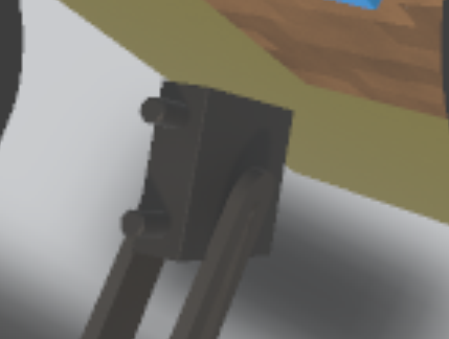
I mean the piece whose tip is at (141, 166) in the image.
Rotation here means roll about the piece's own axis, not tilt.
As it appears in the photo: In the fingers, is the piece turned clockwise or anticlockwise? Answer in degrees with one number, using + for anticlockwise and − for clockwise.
14
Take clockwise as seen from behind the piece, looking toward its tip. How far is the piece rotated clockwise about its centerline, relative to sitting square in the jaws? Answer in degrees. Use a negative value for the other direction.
14
